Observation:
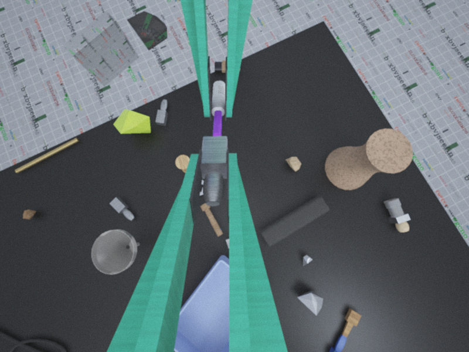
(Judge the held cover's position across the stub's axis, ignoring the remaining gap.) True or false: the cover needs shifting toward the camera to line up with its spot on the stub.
False
